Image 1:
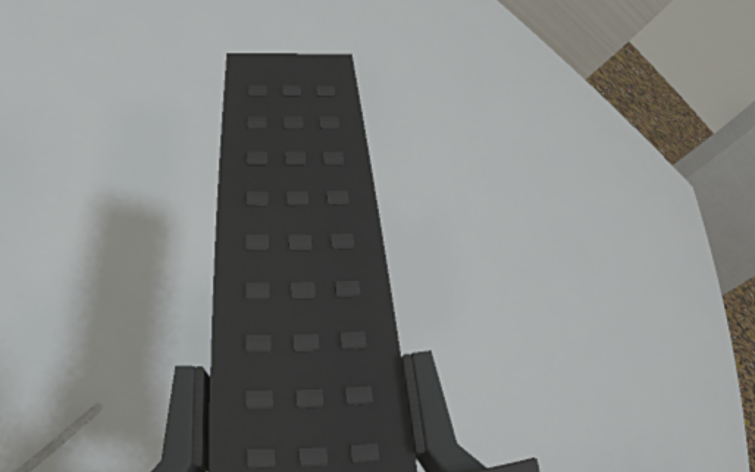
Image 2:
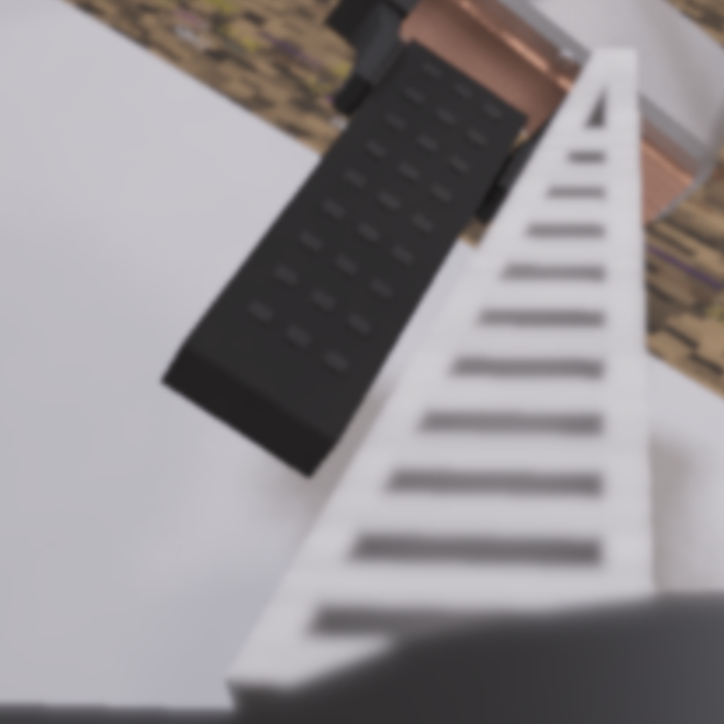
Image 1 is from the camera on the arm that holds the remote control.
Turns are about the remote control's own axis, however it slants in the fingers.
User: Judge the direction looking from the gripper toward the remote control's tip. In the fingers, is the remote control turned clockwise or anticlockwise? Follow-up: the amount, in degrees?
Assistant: Clockwise, 6°
